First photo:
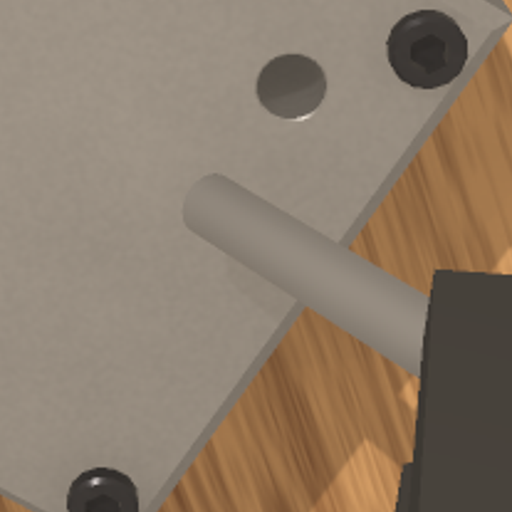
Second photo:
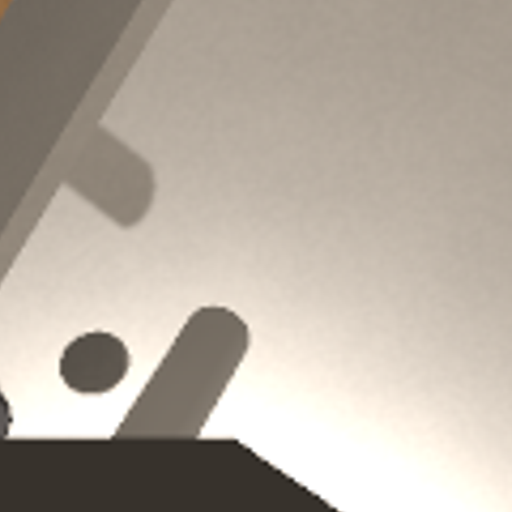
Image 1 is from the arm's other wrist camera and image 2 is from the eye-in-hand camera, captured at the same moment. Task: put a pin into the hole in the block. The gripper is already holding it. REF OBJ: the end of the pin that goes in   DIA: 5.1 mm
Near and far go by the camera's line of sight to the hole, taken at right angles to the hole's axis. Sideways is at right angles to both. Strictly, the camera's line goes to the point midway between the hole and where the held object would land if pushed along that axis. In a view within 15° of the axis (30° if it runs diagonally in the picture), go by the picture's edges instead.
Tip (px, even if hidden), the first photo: (204, 201)
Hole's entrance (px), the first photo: (291, 87)
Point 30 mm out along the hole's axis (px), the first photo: (338, 253)
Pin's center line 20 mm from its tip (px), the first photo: (372, 305)
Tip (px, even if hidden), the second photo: (219, 332)
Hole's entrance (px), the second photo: (94, 363)
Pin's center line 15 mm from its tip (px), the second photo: (170, 412)
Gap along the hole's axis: 9 mm
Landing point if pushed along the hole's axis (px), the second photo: (182, 290)
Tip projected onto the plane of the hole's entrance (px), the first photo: (198, 156)

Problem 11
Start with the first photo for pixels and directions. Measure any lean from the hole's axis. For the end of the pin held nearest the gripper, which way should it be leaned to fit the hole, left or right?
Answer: left

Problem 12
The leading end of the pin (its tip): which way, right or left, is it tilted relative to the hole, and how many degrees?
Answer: Left, 32°

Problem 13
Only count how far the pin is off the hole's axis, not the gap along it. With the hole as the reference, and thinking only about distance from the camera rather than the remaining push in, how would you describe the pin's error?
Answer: Further from the camera than the target

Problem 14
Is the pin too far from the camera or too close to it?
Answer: Too far from the camera, by 5 mm.

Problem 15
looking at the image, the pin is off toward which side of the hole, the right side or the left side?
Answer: the left side

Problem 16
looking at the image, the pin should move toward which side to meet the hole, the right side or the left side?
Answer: the right side
